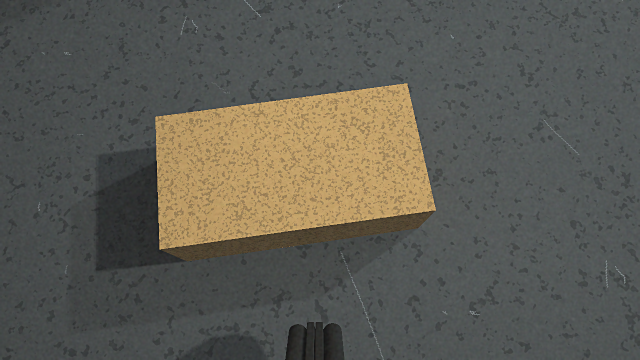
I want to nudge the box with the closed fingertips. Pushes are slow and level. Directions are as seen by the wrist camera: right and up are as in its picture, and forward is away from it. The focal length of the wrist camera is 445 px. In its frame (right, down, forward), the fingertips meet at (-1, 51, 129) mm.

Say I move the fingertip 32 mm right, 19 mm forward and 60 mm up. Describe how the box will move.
It slides, and turns counterclockwise by about 30° (seen from above).
